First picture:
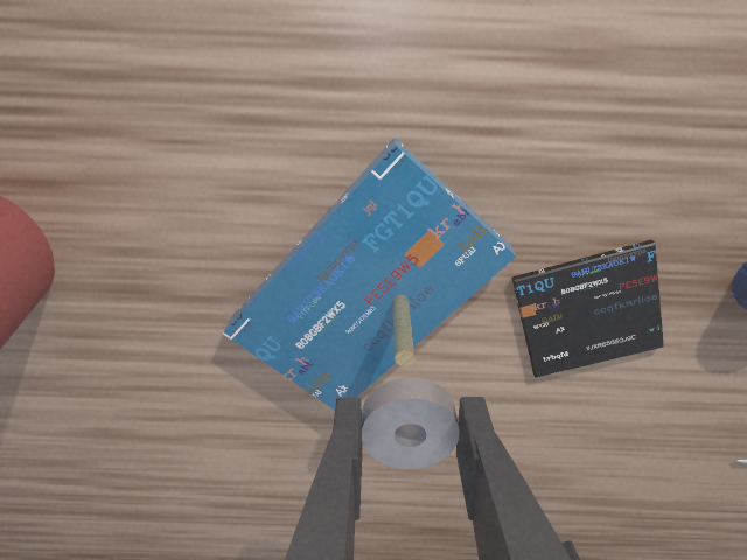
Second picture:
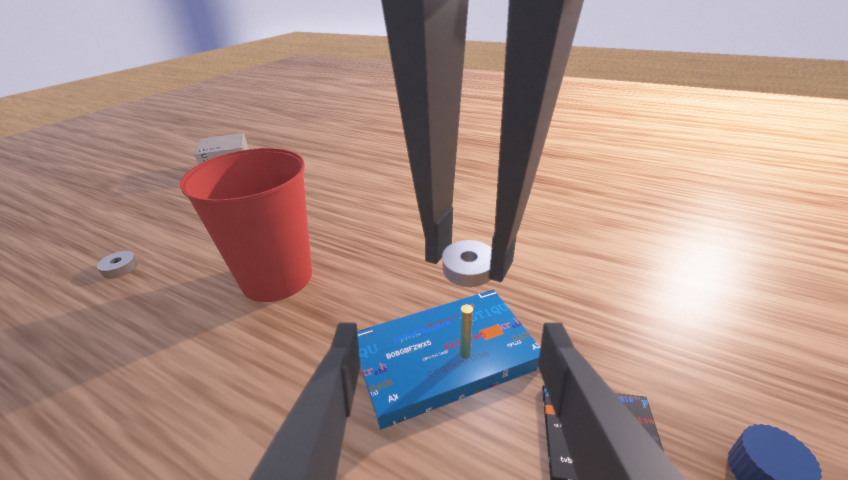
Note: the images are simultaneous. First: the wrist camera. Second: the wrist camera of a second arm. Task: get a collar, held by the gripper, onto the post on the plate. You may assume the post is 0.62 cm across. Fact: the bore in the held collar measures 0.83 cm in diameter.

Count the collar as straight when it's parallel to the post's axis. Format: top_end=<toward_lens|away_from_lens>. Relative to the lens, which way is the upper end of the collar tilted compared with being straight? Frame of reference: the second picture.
top_end=toward_lens

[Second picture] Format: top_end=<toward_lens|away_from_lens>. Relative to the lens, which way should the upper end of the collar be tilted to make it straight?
top_end=away_from_lens

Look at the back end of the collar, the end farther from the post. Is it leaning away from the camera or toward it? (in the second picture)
Toward it
